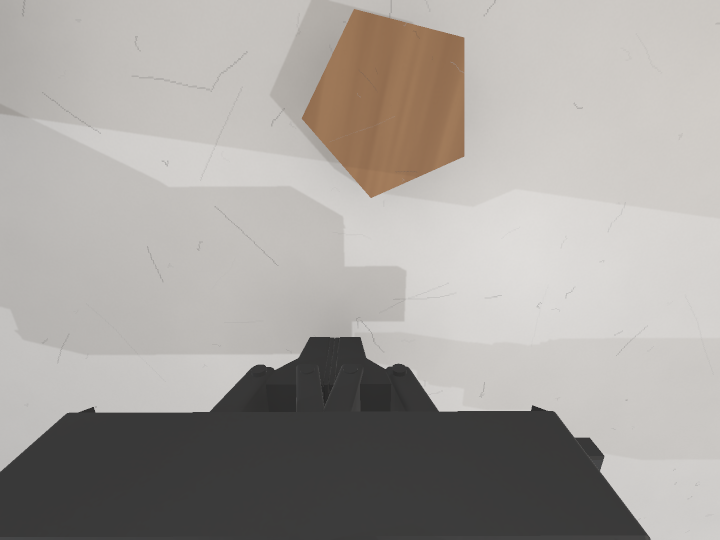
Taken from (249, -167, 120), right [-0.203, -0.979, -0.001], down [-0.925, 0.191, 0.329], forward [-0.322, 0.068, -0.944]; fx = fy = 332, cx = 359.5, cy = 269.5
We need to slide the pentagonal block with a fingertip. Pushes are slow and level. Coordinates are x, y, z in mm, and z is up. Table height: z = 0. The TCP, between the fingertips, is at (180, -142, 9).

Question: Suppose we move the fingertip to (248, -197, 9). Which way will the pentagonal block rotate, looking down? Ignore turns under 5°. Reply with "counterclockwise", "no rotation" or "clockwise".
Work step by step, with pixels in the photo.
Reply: The push goes from (335, 351) to (456, 136).
In the photo, it goes mostly up.
The center of mass is at (388, 112).
The push's line passes right of the center of mass.
Pushing up, right of the center of mass, turns it counterclockwise.
Answer: counterclockwise
